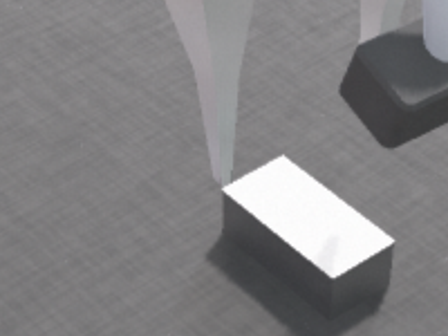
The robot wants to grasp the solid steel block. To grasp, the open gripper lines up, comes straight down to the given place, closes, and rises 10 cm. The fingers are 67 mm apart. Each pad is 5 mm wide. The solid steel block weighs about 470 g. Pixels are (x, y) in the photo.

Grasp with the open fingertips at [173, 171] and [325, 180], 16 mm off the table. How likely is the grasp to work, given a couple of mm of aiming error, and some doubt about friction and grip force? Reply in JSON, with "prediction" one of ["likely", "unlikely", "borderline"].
{"prediction": "unlikely"}
